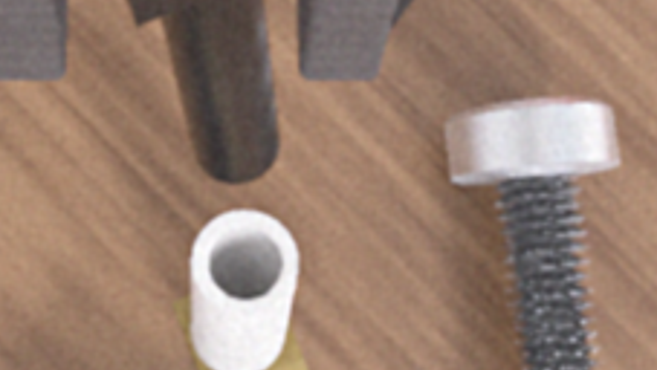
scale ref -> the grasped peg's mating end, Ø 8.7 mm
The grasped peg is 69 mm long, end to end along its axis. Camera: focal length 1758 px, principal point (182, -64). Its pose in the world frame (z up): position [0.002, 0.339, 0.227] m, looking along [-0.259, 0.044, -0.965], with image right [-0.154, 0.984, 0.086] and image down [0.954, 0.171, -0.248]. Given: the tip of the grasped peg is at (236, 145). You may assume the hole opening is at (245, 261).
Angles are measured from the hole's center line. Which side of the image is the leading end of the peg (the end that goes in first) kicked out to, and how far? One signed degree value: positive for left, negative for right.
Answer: -5.2°
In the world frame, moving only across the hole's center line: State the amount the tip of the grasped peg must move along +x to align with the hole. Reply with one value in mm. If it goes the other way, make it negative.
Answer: -2.0
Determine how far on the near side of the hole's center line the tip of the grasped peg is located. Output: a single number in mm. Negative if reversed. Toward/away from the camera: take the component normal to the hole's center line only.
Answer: 1.9
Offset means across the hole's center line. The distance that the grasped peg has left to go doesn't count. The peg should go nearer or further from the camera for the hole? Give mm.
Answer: Further, 1.9 mm.
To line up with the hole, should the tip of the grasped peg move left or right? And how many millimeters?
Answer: right, 2.1 mm
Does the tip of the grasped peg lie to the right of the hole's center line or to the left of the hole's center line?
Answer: left
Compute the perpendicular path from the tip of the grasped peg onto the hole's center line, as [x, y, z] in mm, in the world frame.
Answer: [-2.0, 2.0, -0.2]
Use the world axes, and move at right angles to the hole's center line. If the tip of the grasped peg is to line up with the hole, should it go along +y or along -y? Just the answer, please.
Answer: +y
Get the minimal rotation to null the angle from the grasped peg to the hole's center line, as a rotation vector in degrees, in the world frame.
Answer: [-5, 0, -1]
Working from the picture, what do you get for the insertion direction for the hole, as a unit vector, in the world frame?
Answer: [0.20, 0.12, -0.97]
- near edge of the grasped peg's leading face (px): (233, 179)
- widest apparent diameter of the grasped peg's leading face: 71 px
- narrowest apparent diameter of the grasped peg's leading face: 67 px
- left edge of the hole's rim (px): (206, 257)
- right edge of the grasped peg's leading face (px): (272, 147)
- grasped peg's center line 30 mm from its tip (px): (213, 17)
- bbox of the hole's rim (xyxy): [206, 224, 283, 299]
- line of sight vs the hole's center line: 16.5°
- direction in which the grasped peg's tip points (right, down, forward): [0.09, 0.46, 0.89]
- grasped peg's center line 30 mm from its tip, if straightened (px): (246, 19)
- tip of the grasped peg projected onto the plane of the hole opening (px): (226, 275)
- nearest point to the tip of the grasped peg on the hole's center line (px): (259, 128)
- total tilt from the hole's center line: 5.2°
